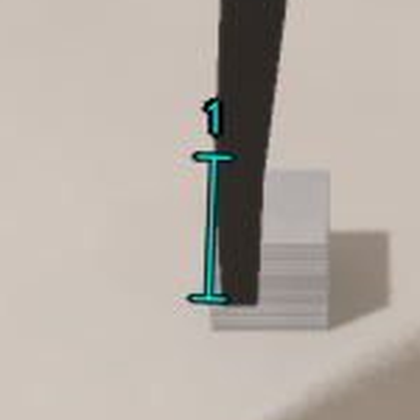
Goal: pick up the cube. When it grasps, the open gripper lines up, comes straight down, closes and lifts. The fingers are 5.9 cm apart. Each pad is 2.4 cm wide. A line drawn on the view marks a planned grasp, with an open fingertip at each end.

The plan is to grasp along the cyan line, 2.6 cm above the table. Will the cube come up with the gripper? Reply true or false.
true
